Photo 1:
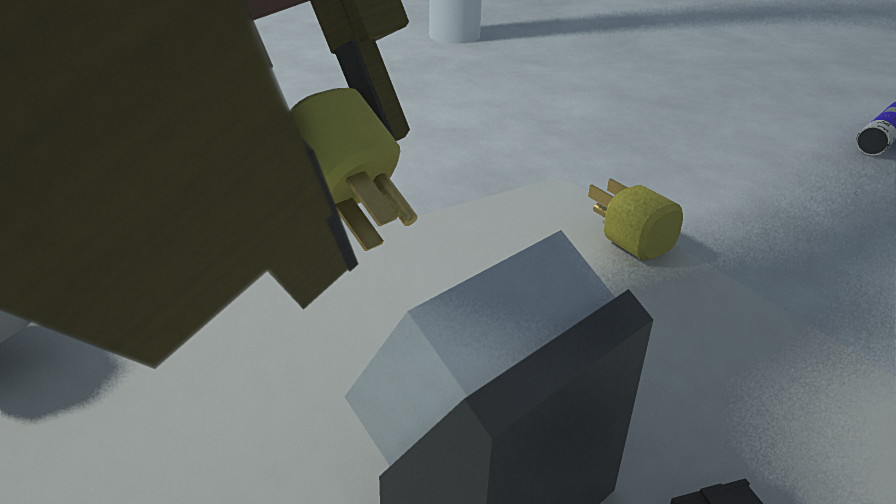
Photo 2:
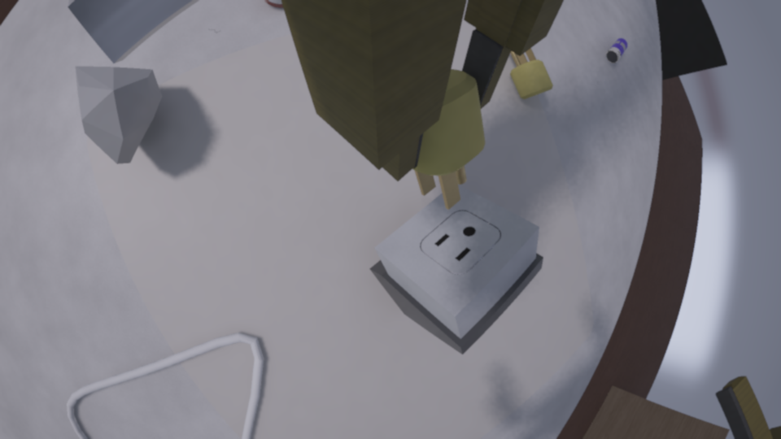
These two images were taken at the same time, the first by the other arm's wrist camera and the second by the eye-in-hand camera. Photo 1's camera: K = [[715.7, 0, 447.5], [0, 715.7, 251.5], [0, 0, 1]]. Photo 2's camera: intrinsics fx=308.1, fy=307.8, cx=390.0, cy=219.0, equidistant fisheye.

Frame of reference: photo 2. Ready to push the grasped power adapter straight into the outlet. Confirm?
Yes. It's lined up and straight, so push it straight in.
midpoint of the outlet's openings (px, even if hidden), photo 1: x=455, y=310
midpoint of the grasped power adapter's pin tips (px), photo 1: x=396, y=228
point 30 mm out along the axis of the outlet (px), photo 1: x=393, y=224
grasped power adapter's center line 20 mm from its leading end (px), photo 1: x=357, y=175
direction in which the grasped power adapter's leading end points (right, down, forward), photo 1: [0.58, 0.78, -0.25]
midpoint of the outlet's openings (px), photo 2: x=460, y=239
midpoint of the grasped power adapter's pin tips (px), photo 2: x=450, y=189
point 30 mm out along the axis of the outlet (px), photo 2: x=450, y=187
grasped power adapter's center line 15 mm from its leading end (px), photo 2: x=443, y=157
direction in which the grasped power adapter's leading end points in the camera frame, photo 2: [0.29, 0.68, 0.67]
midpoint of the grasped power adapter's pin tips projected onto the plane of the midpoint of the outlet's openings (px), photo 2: x=460, y=239
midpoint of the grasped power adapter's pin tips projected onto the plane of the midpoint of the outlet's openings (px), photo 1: x=455, y=310
